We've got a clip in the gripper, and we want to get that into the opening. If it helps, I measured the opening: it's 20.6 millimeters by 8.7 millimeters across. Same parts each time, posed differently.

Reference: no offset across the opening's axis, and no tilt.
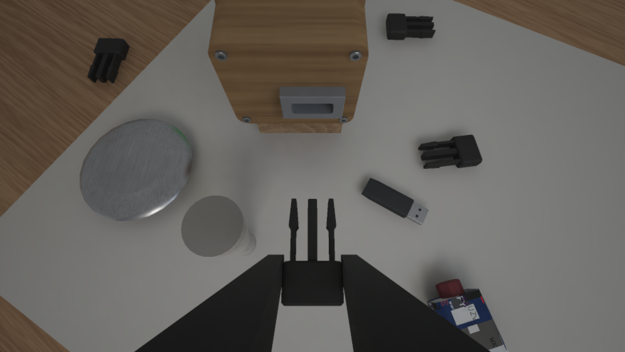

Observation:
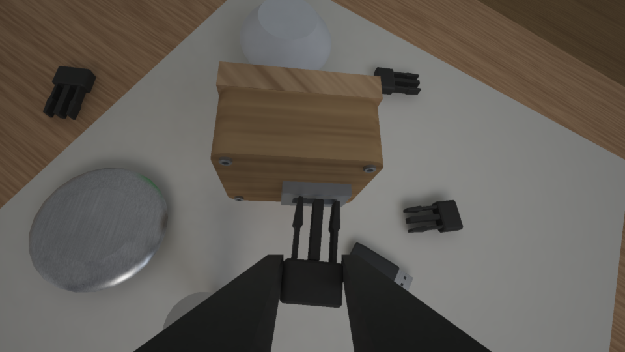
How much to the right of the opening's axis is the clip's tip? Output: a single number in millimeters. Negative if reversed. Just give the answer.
1.6
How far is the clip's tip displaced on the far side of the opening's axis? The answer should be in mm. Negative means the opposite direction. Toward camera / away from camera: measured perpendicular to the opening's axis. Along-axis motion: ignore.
-8.2
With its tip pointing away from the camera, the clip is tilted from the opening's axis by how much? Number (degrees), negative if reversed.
0
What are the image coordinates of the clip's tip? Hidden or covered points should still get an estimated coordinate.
(318, 201)

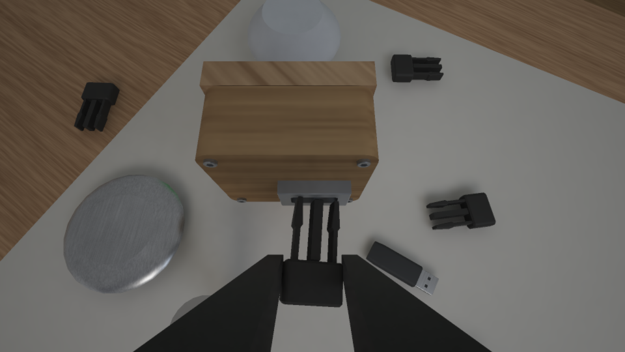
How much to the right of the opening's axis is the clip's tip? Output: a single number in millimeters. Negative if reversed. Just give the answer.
1.2
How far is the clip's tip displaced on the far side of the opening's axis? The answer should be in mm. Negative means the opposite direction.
-1.7
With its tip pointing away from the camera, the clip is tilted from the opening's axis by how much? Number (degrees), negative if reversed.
0
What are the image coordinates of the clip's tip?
(316, 201)

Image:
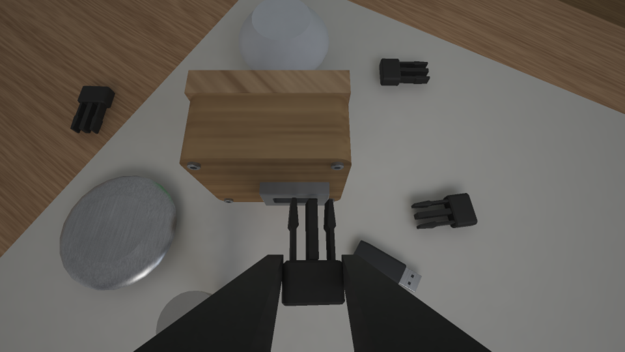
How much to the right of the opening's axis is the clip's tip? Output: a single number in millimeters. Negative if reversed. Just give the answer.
7.0
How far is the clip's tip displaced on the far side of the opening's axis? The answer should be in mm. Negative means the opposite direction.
-8.0
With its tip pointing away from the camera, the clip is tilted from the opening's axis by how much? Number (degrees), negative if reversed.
2
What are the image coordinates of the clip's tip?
(311, 201)

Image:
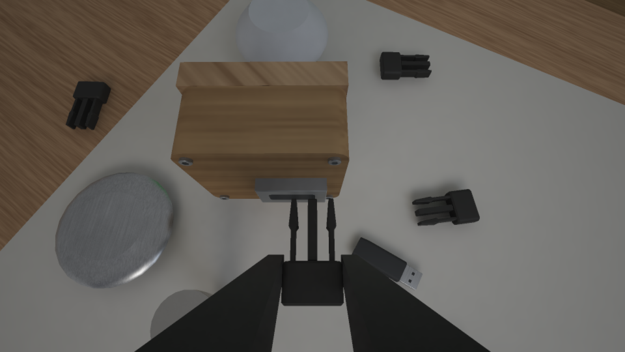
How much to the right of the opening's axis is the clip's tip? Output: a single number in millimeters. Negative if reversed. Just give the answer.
8.9
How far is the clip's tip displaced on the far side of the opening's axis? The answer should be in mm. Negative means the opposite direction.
-4.7
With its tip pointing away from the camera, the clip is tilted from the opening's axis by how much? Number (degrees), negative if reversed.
1
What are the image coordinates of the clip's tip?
(312, 200)

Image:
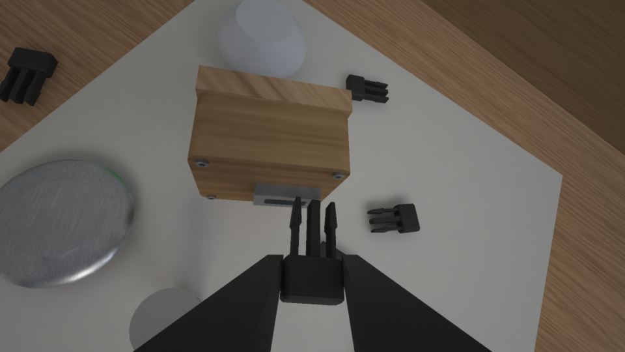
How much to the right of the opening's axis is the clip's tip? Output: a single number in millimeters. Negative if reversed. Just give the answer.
13.3
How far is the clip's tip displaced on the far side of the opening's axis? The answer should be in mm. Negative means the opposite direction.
-12.1
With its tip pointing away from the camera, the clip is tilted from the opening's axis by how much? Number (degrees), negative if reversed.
11
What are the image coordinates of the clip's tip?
(313, 203)

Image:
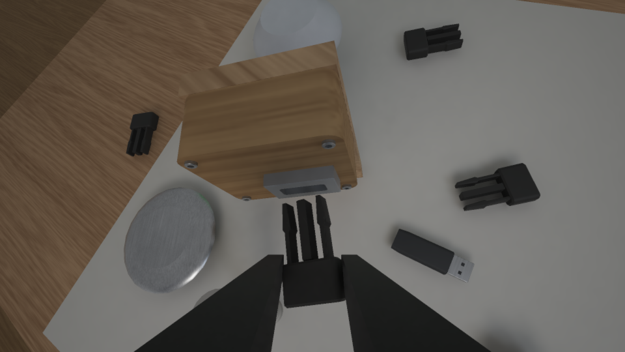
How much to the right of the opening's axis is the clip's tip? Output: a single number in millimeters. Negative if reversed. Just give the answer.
0.0
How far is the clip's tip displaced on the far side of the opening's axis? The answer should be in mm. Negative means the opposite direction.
-0.1
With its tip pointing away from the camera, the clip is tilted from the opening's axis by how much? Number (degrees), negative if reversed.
1
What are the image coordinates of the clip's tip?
(304, 201)

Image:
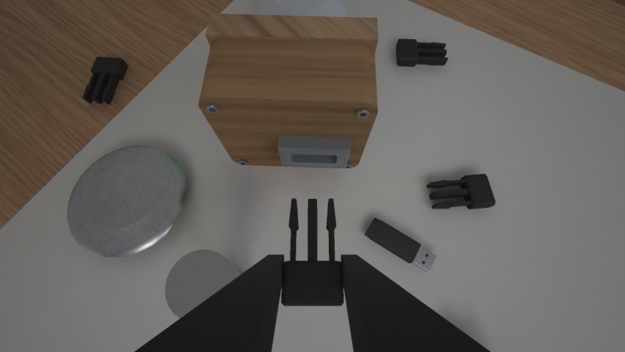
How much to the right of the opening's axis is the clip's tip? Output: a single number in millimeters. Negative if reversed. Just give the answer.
0.1
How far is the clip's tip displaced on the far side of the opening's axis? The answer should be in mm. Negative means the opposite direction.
3.1
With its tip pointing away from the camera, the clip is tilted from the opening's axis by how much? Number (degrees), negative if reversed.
-1
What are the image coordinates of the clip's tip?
(312, 200)
